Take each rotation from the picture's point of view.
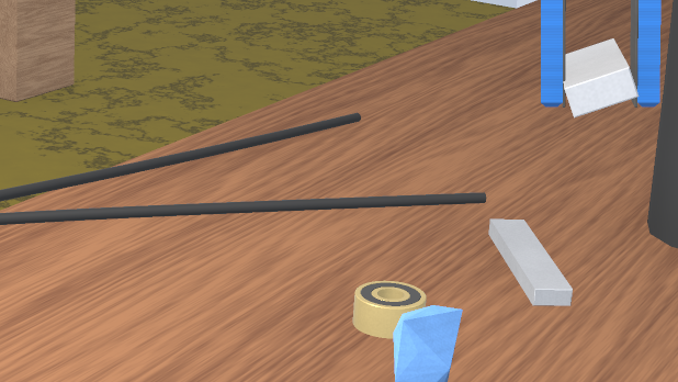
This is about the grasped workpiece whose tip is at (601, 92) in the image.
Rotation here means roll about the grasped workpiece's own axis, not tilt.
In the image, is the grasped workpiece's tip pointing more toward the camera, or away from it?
toward
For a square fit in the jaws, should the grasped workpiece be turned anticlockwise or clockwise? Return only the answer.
clockwise
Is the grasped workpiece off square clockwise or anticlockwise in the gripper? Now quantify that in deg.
18.5° anticlockwise
